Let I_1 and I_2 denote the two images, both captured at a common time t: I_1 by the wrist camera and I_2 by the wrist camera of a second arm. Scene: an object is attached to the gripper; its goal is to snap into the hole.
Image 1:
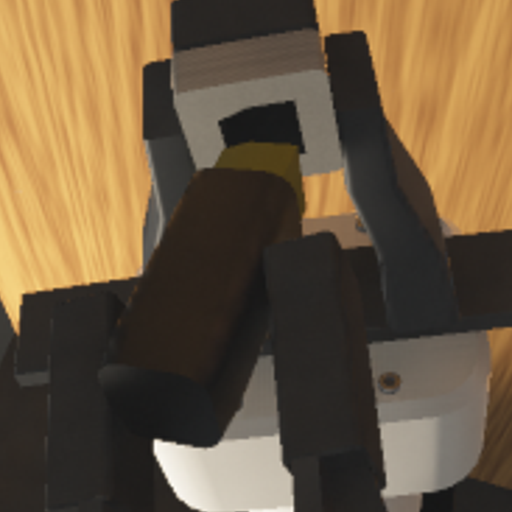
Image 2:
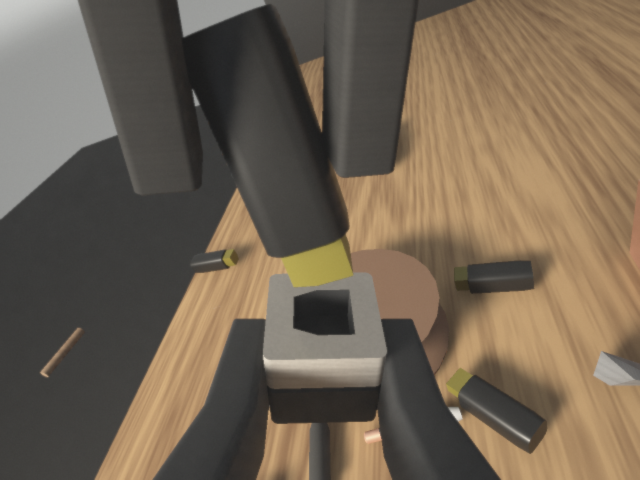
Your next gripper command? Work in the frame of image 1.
Swing the object's tail end 20° to the right and 9° away from the viewer, pivoting on its tip. Move the object 2.2 mm away from the viewer. Then push it straight in.
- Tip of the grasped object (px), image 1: (264,173)
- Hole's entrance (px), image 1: (261,133)
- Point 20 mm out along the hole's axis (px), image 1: (271,228)
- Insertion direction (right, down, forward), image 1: [-0.01, -0.89, 0.46]
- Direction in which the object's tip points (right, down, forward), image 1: [0.35, -0.78, 0.52]
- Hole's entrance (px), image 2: (322,311)
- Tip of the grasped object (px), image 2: (323,268)
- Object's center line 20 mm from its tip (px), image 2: (289,180)
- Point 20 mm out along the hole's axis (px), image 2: (324,238)
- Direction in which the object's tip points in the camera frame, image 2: [0.32, 0.84, 0.43]
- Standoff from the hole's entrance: 10.6 mm
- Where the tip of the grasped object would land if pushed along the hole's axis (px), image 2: (322,304)
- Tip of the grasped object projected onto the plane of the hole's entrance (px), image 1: (259,124)
